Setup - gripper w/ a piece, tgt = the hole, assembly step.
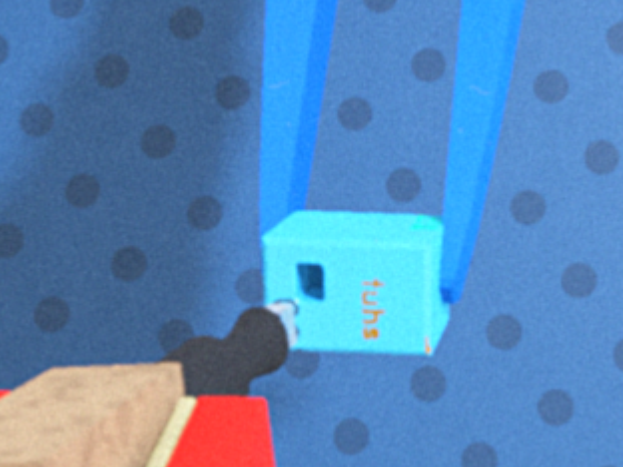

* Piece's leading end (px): [281, 324]
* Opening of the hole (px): [309, 283]
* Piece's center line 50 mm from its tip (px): [125, 451]
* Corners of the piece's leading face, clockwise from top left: [264, 304], [293, 303], [297, 343], [269, 345]
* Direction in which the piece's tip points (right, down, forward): [0.07, -0.21, 0.98]
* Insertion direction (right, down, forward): [0.04, -0.25, 0.97]
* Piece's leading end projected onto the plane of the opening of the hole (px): [326, 276]
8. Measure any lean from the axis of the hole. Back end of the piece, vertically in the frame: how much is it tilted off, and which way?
2°, up
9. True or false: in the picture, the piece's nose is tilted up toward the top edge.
False
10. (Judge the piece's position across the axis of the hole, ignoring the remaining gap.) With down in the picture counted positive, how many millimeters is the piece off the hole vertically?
-1 mm
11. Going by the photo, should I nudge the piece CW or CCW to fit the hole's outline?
Nudge it 5° CW.
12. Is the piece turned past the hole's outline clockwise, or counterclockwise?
counterclockwise
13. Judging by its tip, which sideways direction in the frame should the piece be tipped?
Left
